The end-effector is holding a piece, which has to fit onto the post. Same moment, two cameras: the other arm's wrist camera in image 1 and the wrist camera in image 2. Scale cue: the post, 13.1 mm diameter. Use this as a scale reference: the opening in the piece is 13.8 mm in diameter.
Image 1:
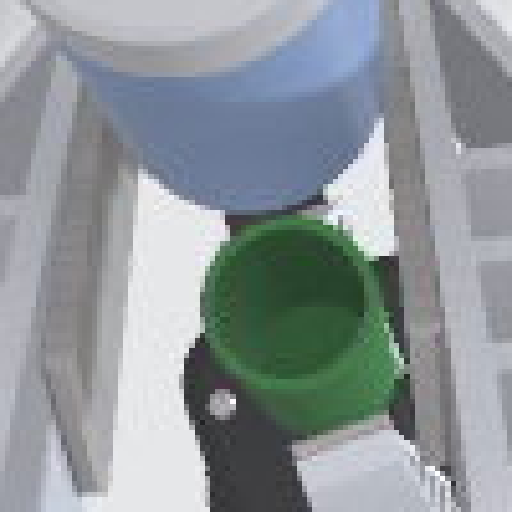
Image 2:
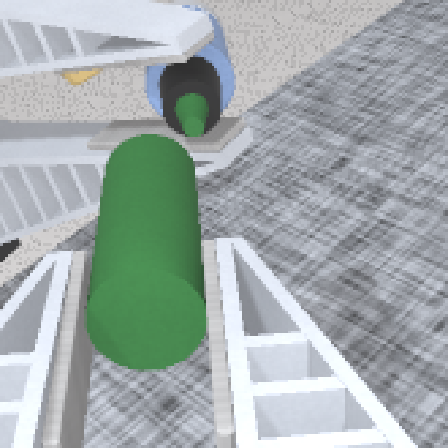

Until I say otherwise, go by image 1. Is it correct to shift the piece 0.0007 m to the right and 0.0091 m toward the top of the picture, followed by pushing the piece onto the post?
Yes. It's already straight, so go ahead.
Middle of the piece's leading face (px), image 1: [288, 302]
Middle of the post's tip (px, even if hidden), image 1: [283, 171]
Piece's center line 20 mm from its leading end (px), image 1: [307, 337]
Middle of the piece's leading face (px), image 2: [150, 175]
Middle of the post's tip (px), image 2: [193, 127]
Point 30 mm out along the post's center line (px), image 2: [200, 199]
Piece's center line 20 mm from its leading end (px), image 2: [148, 230]
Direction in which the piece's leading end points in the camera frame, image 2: [0.01, -0.49, 0.87]
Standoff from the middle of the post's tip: 0.0117 m
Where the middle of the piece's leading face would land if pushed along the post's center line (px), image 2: [151, 149]
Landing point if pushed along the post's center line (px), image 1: [275, 277]
